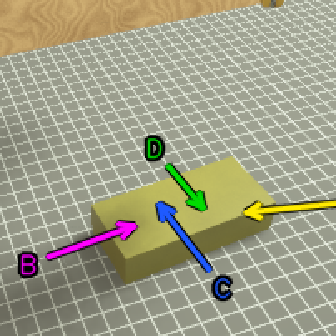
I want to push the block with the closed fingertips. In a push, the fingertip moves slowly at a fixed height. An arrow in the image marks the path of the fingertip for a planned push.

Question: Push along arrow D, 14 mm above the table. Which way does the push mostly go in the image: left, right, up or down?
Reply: down

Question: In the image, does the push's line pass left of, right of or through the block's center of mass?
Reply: Right of it

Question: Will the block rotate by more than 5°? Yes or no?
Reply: Yes
